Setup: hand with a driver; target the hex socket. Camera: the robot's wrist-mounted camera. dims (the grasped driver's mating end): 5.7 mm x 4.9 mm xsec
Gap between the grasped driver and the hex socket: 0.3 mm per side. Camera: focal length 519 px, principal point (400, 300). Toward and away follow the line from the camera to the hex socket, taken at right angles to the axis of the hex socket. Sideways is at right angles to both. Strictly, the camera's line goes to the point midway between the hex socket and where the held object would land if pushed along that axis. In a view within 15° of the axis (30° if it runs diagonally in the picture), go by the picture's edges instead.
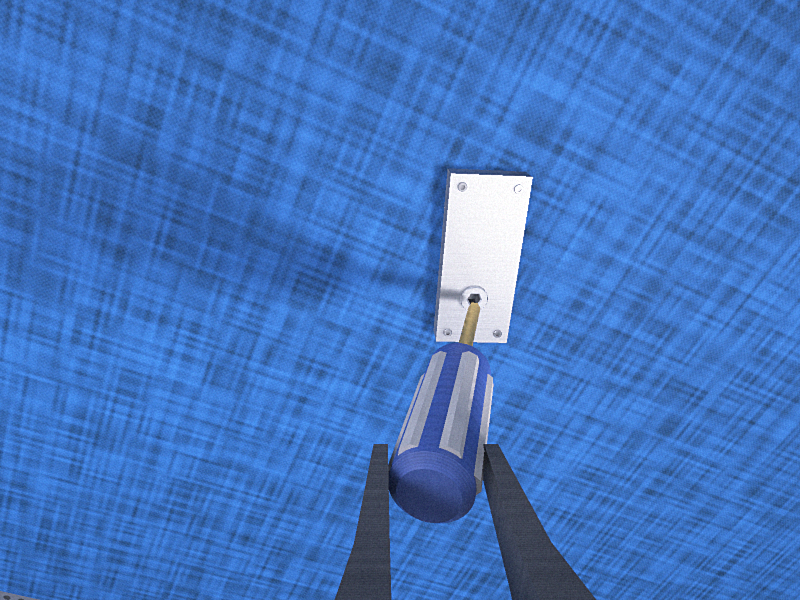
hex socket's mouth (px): (474, 299)
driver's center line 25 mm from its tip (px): (469, 329)
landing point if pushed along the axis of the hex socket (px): (471, 298)
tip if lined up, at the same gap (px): (477, 308)
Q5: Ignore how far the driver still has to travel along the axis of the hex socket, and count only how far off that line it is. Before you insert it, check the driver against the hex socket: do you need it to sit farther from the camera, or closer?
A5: Farther
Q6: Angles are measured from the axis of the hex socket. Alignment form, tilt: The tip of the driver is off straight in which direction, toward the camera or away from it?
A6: The tip is off straight by 9.0° away from the camera.
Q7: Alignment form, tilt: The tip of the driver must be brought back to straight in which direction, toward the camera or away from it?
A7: The tip must be brought back 9.0° toward the camera.
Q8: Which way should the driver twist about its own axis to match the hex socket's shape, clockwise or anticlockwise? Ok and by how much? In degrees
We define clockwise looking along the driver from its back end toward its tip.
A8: 1.8° clockwise
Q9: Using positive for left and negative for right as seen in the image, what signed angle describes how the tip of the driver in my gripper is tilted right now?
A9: -12.6°
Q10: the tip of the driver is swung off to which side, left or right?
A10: right
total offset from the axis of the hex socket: 1.8 mm
